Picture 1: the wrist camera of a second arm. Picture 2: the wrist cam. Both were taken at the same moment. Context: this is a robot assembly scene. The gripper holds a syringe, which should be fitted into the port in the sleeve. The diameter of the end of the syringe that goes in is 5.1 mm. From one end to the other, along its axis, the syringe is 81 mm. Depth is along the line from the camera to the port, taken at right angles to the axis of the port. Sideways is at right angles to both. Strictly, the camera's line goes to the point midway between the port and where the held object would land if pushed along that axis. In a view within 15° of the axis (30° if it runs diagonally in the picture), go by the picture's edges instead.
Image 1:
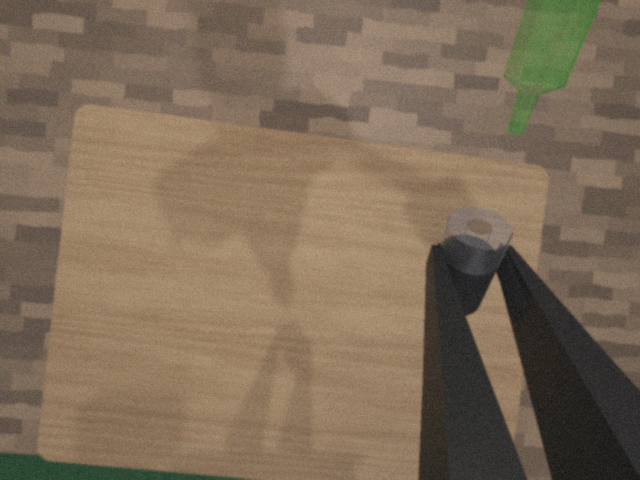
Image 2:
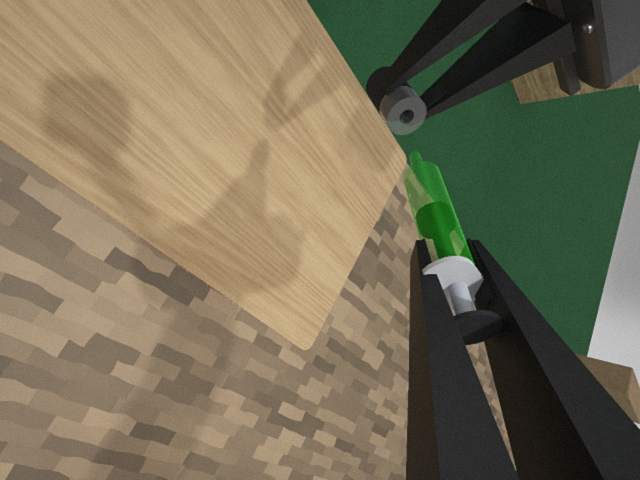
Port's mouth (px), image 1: (479, 226)
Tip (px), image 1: (514, 132)
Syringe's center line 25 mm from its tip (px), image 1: (553, 26)
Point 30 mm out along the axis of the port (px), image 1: (513, 138)
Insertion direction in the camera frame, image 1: [0.00, 0.70, 0.71]
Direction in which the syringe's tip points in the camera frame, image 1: [-0.07, 0.81, 0.59]
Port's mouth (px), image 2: (406, 116)
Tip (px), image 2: (414, 155)
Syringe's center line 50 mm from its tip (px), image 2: (444, 246)
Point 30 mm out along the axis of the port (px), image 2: (432, 153)
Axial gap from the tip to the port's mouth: 28.1 mm
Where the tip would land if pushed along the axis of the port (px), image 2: (391, 121)
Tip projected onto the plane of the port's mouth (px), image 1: (483, 212)

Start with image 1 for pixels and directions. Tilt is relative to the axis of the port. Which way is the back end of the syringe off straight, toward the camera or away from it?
Away from the camera, by 10°.

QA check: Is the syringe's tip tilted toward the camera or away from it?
The tip is tilted 10° toward the camera.

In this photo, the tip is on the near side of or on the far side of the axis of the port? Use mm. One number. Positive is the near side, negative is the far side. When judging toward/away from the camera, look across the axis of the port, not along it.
-7.2
